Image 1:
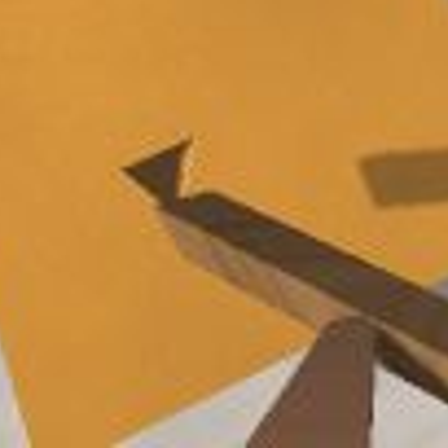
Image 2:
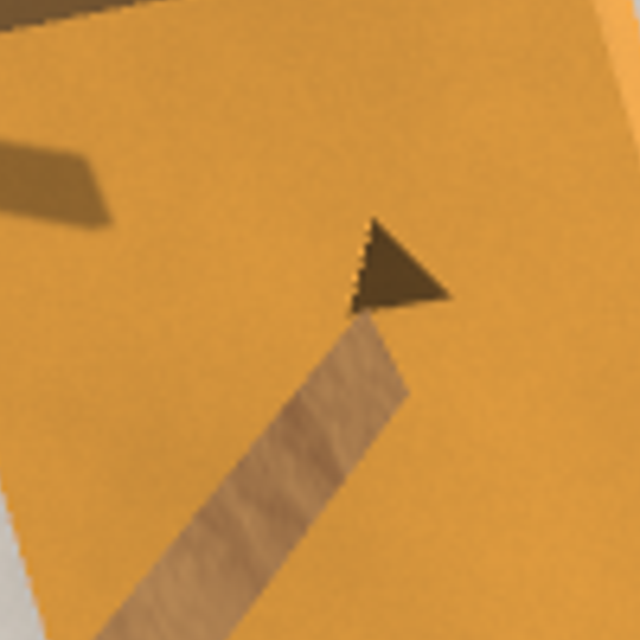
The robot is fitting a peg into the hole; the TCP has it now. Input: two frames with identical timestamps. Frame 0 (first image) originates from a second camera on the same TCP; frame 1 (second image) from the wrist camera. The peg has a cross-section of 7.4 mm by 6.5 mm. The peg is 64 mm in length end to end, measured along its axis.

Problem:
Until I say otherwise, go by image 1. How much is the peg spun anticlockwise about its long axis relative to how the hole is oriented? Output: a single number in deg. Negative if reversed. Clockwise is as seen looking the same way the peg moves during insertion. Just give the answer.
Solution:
-17
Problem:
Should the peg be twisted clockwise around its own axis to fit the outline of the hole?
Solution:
no
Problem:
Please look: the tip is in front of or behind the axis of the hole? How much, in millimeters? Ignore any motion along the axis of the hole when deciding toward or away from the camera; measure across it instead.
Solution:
0 mm
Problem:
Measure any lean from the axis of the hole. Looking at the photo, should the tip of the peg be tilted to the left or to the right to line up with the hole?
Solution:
To the right.
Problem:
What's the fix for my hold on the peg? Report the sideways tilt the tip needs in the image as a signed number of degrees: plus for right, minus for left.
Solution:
21°
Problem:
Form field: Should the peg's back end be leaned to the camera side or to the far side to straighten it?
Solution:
The back end should be leaned 2° to the far side.
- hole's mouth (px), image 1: [165, 174]
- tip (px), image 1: [182, 217]
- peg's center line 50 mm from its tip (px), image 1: [434, 345]
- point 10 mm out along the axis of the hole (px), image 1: [173, 208]
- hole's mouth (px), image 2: [390, 276]
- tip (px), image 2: [367, 352]
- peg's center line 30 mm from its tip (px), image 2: [177, 593]
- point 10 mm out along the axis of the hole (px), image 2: [379, 337]
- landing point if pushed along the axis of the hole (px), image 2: [382, 275]
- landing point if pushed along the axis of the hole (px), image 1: [170, 173]
